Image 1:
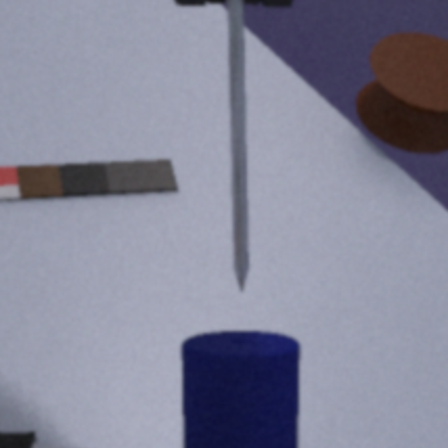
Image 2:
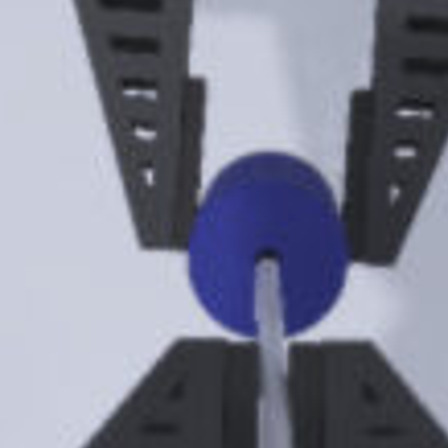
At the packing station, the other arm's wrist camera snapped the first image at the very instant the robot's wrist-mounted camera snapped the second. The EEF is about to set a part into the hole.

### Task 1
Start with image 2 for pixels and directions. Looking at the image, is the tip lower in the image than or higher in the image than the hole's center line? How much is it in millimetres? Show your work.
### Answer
Tip at (266, 262), hole at (267, 262)
Gap along the axis ≈ 6.6 mm
Pushed straight in, it lands at (267, 249)
Its miss has a component of 13.8 px up in the image
Scale that way ≈ 10.46 px/mm
Offset = 13.8 / 10.46 = 1.3 mm
So: Higher, 1.3 mm
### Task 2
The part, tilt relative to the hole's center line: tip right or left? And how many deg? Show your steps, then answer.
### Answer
Tip at (266, 262)
50 mm back along its center line: (276, 442)
If it were straight, that would be at (261, 411)
The difference has a component of 15.5 px right
At about 16.29 px/mm, that's 15.5 / 16.29 = 1.0 mm
Its tail end leans asin(1.0 / 50) = 1° that way, so its tip points left
So: Left, 1°
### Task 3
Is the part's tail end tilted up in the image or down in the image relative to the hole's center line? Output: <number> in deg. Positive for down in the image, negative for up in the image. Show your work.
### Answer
Tip at (266, 262)
50 mm back along its center line: (276, 442)
If it were straight, that would be at (261, 411)
The difference has a component of 31.4 px down in the image
At about 15.7 px/mm, that's 31.4 / 15.7 = 2.0 mm
Its tail end leans asin(2.0 / 50) = 2° that way, so its tip points up in the image
So: 2
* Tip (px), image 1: (241, 291)
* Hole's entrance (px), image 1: (240, 341)
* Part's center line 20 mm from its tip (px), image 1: (238, 124)
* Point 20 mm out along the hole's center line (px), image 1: (240, 180)
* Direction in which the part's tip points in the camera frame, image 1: [0.02, 0.97, 0.23]
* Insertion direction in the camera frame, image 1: [0.00, 0.96, 0.27]
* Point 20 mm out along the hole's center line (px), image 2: (266, 307)
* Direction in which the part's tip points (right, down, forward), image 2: [-0.02, -0.24, 0.97]
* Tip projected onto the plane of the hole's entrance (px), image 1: (241, 343)
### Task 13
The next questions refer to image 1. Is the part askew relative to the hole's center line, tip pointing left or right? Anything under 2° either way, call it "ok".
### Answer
ok
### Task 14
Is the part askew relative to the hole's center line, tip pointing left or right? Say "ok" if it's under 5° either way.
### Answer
ok
